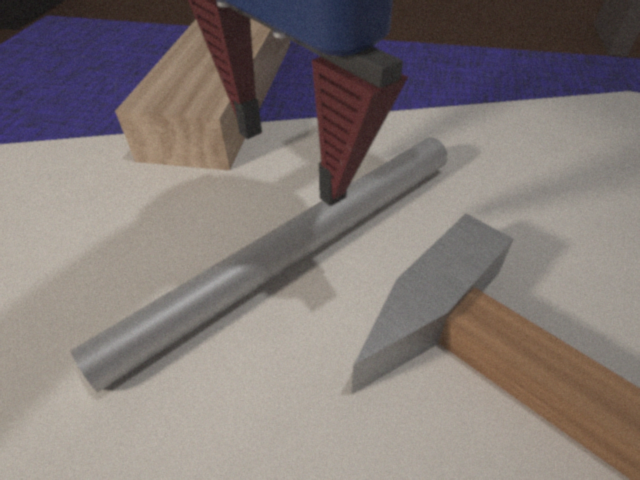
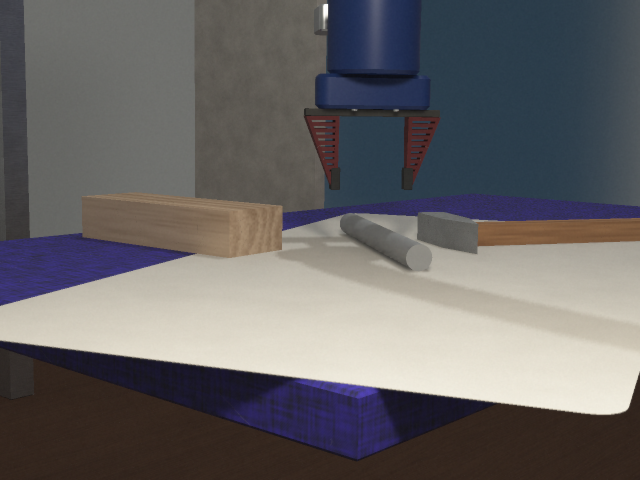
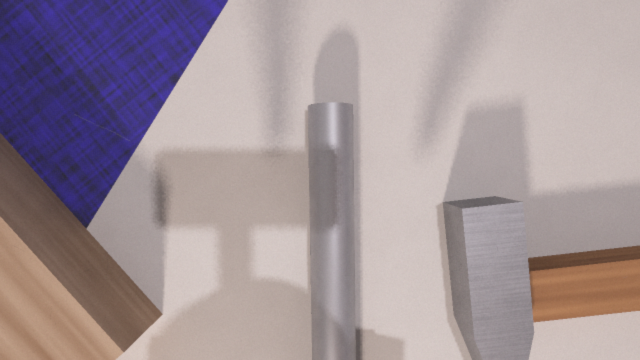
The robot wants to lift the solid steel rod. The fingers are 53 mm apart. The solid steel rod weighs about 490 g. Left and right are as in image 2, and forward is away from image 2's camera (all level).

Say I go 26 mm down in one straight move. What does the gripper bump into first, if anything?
Nothing
